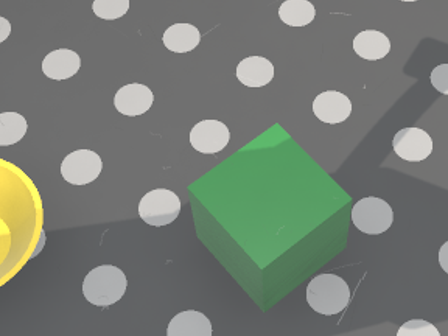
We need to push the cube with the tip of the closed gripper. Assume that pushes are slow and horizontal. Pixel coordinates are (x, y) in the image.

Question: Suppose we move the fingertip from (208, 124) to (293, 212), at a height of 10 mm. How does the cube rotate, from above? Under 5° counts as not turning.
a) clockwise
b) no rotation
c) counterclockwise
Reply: a
